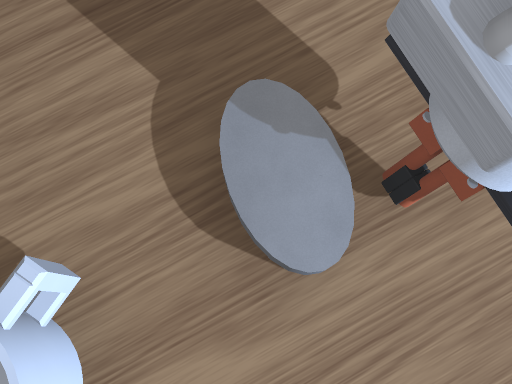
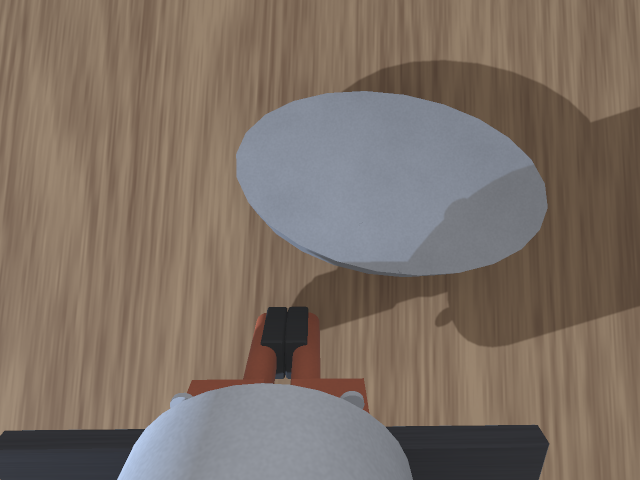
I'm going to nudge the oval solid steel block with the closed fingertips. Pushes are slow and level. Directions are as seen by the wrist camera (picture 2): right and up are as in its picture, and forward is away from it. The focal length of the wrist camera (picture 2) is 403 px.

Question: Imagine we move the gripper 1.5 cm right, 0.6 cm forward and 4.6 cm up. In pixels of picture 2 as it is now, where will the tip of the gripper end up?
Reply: (329, 195)

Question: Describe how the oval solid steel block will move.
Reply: It slides, and turns clockwise by about 20° (seen from above).
